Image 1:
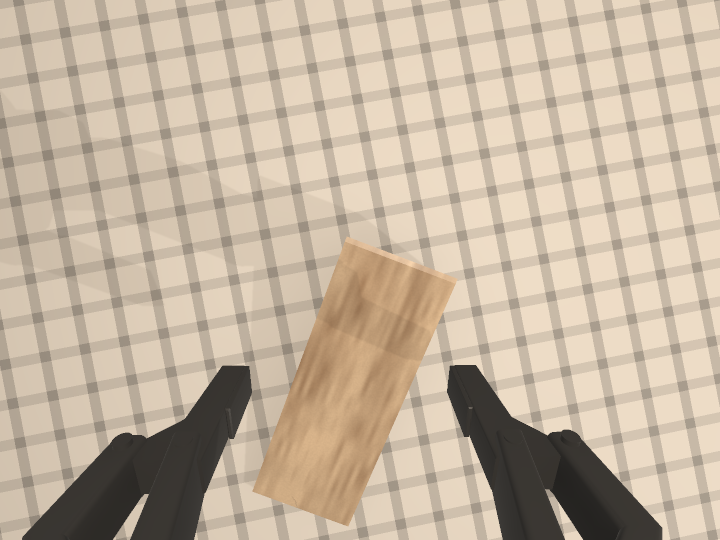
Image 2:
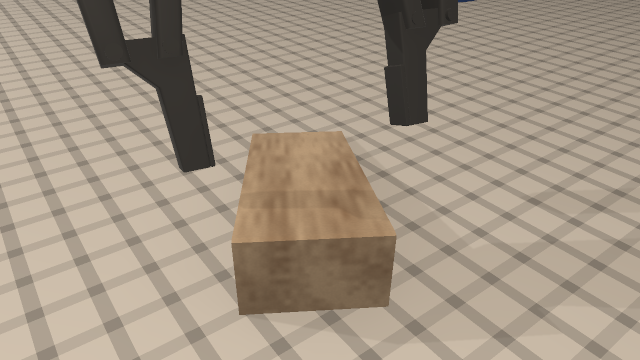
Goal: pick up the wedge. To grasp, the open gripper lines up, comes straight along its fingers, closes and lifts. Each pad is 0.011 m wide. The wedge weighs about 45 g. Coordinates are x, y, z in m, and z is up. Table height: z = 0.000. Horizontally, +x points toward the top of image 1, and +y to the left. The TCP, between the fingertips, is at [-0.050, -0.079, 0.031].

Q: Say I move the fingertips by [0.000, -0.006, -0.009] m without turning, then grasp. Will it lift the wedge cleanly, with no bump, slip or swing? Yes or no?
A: No

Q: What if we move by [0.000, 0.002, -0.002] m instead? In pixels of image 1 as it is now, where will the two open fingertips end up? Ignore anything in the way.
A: [248, 377] and [441, 376]
